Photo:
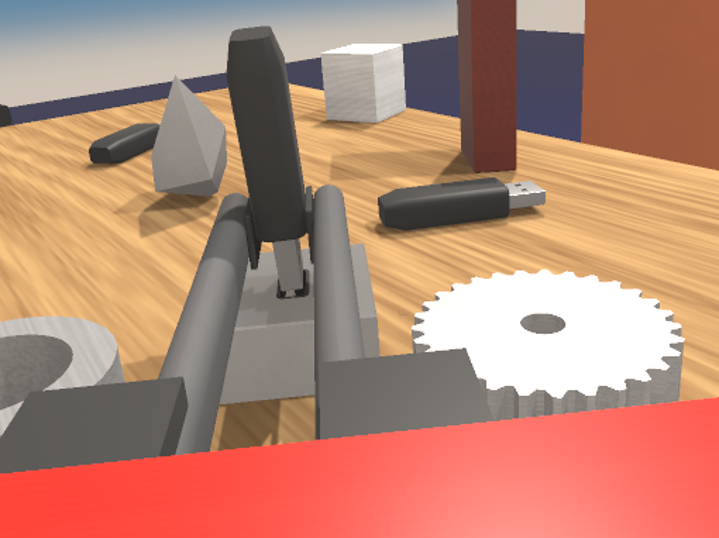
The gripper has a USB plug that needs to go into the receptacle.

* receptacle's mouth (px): [293, 283]
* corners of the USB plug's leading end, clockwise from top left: [282, 263], [303, 261], [303, 289], [281, 292]
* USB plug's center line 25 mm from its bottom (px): [273, 165]
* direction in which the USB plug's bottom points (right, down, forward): [0.10, 0.89, 0.45]
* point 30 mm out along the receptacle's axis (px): [277, 144]
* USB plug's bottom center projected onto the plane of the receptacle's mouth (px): [293, 283]
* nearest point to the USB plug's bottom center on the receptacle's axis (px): [292, 275]
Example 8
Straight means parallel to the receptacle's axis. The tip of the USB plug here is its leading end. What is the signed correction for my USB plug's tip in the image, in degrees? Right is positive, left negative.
-3°
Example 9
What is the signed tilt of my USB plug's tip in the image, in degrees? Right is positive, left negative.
3°
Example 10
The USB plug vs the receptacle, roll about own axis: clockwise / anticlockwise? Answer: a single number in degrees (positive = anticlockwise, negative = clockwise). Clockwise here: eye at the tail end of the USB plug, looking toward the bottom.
0
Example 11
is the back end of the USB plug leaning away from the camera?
no
